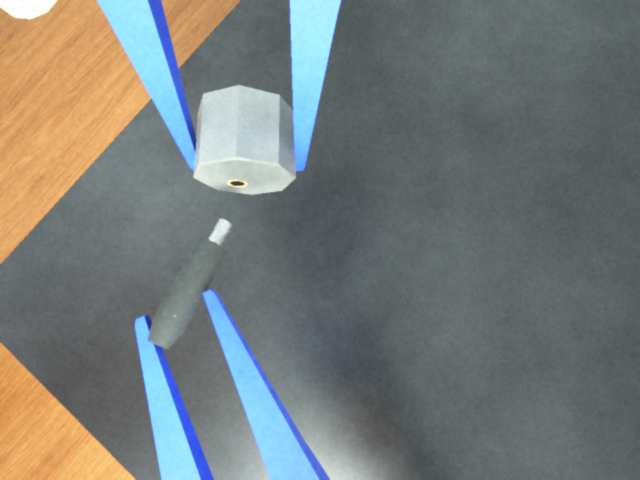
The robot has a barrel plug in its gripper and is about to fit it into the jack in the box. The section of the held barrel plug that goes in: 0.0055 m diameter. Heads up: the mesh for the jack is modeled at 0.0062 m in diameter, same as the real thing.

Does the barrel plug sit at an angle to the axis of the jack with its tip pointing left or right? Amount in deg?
right, 25°

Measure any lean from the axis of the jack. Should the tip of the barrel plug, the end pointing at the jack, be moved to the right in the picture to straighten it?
No

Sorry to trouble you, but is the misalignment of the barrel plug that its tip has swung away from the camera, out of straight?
Yes
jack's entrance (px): (237, 183)
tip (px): (227, 220)
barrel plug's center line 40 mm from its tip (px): (172, 317)
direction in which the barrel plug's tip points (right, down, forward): [0.39, -0.86, 0.33]
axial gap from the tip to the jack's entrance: 16.5 mm
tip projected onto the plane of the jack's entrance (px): (228, 179)
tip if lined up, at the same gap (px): (235, 223)
